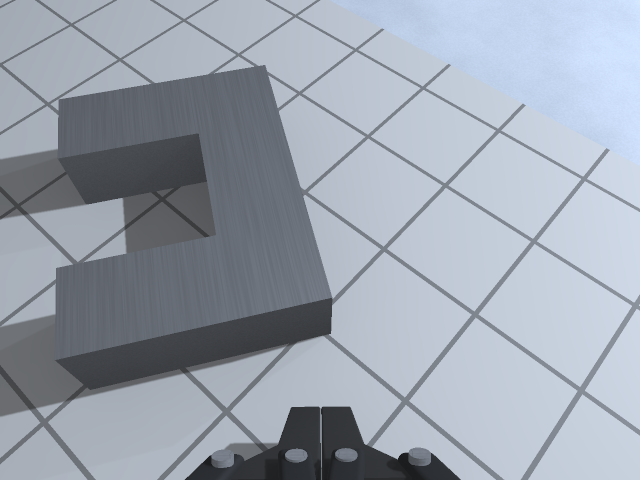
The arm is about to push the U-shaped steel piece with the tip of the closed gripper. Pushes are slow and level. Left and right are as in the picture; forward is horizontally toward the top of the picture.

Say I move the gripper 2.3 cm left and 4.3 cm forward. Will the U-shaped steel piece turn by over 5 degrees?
No.

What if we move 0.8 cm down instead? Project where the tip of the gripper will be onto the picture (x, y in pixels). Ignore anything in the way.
(321, 448)

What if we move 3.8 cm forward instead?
(320, 309)
